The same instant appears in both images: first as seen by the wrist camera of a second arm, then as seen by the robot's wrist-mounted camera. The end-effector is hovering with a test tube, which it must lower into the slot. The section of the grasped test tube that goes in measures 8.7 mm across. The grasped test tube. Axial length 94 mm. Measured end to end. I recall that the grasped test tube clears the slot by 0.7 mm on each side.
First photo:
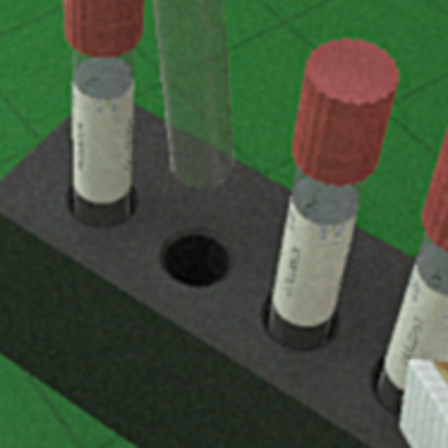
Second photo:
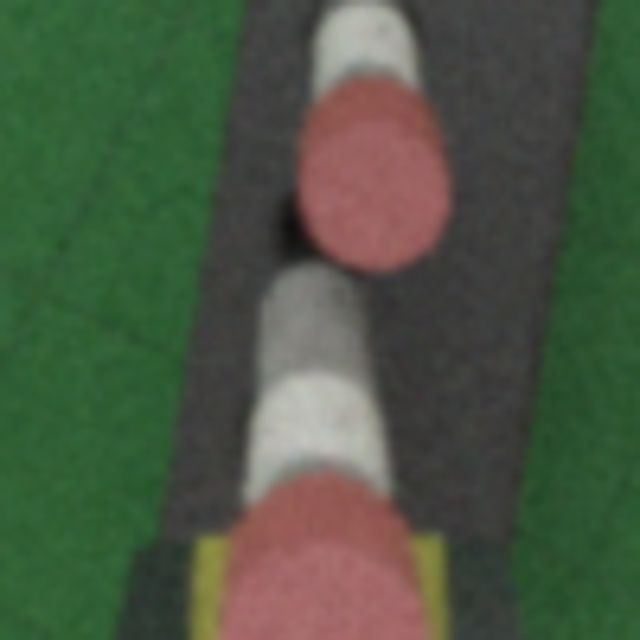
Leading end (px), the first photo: [202, 168]
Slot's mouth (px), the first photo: [197, 257]
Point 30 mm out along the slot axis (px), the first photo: [210, 125]
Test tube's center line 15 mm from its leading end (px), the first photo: [196, 88]
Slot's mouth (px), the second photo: [331, 237]
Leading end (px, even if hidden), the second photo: [313, 316]
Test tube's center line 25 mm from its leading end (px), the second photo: [314, 377]
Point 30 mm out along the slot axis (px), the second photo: [333, 344]
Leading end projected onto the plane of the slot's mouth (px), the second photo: [313, 237]
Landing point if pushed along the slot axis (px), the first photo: [193, 264]
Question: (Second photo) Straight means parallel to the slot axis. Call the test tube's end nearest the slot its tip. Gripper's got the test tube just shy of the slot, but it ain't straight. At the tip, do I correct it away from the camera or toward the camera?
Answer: Toward
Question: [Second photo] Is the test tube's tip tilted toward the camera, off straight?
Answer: No.
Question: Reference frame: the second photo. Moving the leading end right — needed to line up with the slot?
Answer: Yes
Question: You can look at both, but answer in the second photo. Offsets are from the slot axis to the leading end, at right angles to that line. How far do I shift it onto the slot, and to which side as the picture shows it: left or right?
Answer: 1.7 mm to the right
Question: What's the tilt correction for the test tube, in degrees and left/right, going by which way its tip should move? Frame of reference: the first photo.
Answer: 7° left
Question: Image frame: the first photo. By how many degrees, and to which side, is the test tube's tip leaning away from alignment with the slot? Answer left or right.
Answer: 7 degrees, right
